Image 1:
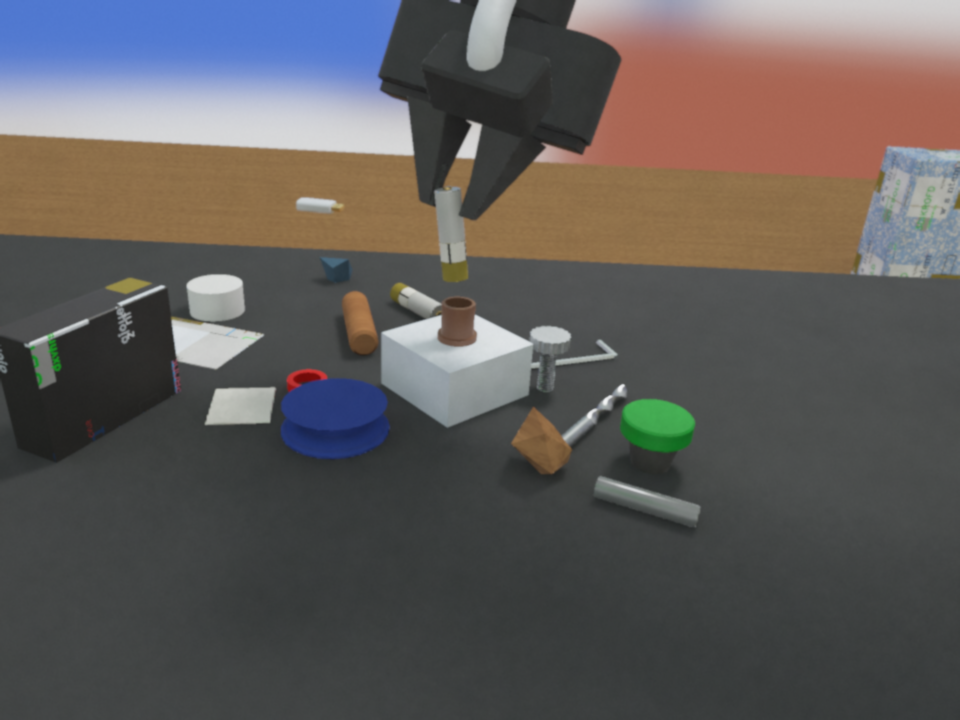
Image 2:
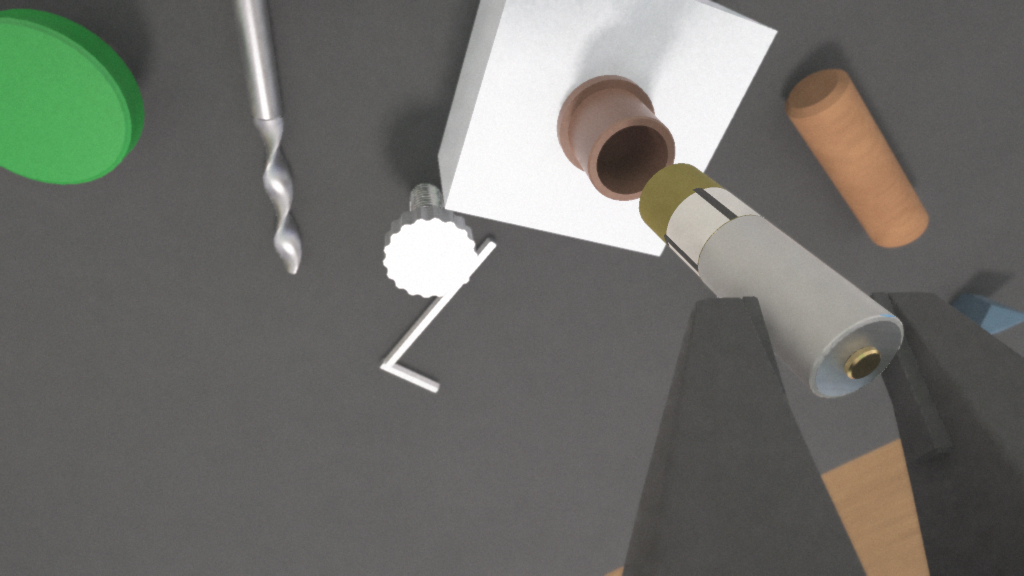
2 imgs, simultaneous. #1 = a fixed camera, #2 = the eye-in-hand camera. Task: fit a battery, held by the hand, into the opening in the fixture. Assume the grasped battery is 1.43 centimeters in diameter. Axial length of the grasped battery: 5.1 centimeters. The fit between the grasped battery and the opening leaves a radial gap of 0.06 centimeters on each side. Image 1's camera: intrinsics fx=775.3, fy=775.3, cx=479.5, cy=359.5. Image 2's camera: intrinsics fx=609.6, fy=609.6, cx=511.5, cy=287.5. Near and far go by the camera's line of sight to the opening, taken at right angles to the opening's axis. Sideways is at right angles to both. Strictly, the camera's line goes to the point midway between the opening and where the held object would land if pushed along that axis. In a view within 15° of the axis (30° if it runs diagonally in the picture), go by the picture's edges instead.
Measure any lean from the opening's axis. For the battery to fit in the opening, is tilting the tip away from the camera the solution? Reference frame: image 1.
Yes

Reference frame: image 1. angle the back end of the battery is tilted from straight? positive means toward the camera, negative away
-4°

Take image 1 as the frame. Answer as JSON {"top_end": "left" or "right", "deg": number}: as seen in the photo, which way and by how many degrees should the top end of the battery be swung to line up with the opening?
{"top_end": "right", "deg": 7}

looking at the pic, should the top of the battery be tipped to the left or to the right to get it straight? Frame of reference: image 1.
right

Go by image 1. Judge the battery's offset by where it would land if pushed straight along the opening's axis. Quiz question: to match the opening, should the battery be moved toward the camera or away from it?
Toward it

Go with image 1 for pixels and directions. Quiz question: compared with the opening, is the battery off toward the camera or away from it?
Away from it
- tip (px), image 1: (455, 278)
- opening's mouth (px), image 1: (458, 302)
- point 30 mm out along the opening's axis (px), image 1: (461, 251)
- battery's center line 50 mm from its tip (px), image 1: (447, 189)
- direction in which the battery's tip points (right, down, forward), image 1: [0.07, 0.92, 0.38]
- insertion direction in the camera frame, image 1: [-0.05, 0.89, 0.44]
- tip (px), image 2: (670, 196)
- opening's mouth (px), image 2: (632, 160)
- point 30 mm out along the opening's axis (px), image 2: (686, 231)
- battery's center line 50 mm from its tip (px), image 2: (858, 359)
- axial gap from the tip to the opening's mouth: 13 mm
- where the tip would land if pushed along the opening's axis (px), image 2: (649, 169)
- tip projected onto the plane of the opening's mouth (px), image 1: (454, 299)
